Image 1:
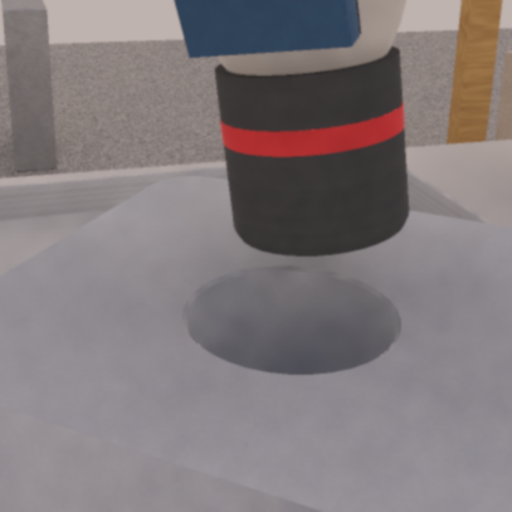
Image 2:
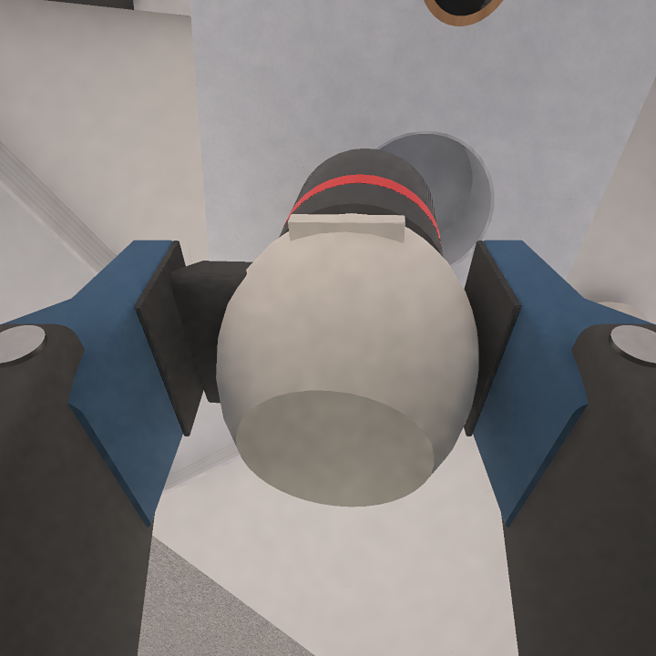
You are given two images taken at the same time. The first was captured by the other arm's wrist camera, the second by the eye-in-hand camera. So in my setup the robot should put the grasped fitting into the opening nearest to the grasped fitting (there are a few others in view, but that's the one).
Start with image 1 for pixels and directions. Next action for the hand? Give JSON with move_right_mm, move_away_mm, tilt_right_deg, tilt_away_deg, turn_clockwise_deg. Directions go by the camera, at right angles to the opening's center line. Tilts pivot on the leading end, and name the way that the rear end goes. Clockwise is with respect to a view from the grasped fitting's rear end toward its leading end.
{"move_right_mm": -4.2, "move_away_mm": -11.6, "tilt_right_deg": 8, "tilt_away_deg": -2, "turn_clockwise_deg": 0}
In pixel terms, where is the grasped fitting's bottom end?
(321, 223)
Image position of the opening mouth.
(291, 313)
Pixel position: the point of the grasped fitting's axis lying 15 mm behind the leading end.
(313, 137)
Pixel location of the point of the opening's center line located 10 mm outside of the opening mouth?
(293, 256)
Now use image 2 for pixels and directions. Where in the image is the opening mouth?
(417, 211)
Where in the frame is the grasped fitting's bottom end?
(364, 217)
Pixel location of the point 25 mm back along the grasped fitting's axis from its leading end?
(355, 279)
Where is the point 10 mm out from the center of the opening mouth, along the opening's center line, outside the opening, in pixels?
(420, 223)
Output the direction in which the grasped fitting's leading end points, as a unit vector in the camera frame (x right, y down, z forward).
[0.12, -0.63, 0.76]
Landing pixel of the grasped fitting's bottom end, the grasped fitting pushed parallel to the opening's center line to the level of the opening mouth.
(366, 204)
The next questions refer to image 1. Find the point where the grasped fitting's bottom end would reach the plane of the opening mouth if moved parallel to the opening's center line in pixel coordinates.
(318, 282)
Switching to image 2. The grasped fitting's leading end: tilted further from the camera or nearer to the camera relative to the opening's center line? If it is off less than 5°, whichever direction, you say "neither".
Nearer
